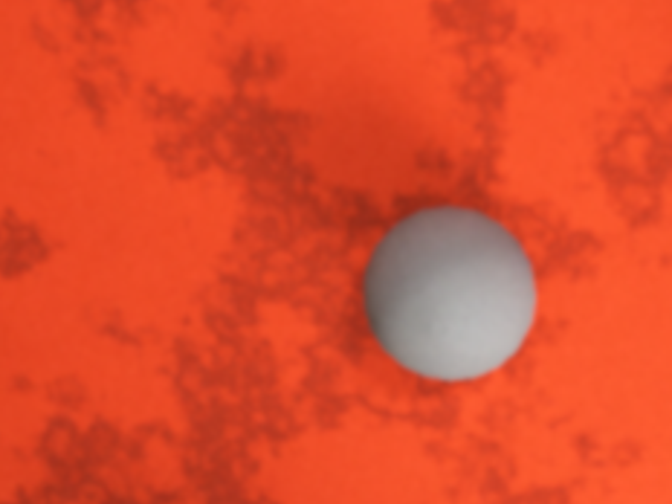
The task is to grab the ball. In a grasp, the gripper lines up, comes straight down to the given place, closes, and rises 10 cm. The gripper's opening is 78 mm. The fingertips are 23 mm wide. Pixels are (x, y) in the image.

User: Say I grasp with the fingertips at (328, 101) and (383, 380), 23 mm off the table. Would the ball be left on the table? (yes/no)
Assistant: yes
